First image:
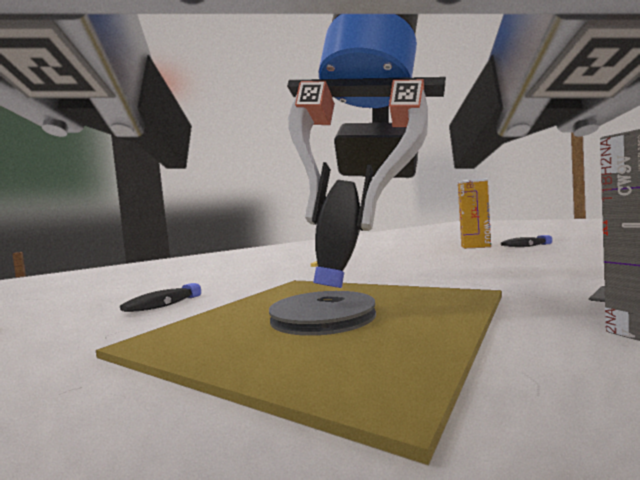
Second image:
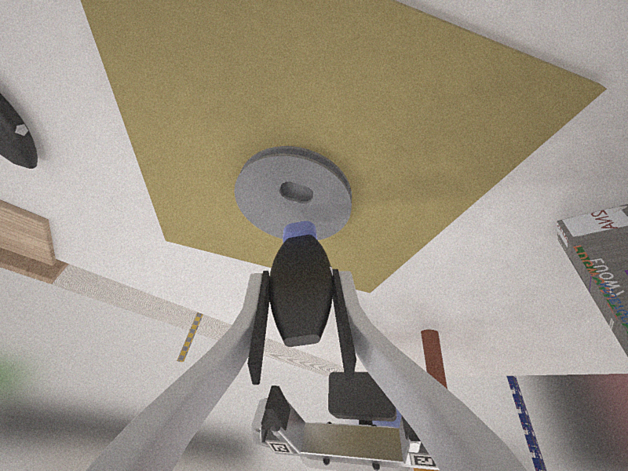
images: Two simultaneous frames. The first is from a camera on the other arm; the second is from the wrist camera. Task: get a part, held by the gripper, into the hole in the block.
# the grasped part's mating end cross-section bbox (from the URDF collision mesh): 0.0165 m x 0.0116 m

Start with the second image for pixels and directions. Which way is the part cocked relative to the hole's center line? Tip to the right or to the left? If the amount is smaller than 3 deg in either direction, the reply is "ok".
Left
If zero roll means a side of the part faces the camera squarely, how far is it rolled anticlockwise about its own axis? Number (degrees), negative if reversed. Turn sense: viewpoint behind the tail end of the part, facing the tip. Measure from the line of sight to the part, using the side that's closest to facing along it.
10
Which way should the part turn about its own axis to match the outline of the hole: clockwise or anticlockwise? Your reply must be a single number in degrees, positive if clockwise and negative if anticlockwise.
26
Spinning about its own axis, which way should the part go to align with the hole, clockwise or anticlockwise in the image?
It should go clockwise.
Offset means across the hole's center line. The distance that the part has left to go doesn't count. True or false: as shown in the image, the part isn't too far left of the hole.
True
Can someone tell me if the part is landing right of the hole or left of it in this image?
It's landing right of it.
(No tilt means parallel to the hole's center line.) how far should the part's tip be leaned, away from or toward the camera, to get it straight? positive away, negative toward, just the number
-20°
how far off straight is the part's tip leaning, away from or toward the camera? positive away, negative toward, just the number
+20°
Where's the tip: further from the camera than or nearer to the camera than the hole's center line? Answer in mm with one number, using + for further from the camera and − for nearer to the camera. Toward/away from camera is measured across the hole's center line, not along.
14
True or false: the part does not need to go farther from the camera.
True
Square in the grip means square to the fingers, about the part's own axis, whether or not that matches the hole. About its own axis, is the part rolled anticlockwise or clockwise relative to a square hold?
Anticlockwise
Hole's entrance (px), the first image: (330, 299)
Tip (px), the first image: (327, 285)
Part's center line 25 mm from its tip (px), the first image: (335, 242)
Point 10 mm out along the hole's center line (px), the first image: (329, 282)
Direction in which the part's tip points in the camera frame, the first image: [-0.18, 0.97, -0.19]
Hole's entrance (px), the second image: (296, 193)
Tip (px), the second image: (299, 231)
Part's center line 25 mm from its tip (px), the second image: (300, 262)
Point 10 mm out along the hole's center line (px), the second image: (292, 207)
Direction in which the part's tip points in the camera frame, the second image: [-0.04, -0.55, 0.84]
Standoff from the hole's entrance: 12 mm
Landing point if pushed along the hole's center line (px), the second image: (303, 214)
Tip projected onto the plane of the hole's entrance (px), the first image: (329, 306)
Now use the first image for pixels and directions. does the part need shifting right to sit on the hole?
yes
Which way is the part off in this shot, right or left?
It's off to the left.
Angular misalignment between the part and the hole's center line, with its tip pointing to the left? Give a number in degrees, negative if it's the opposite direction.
15
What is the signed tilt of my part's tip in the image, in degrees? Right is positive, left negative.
-15°
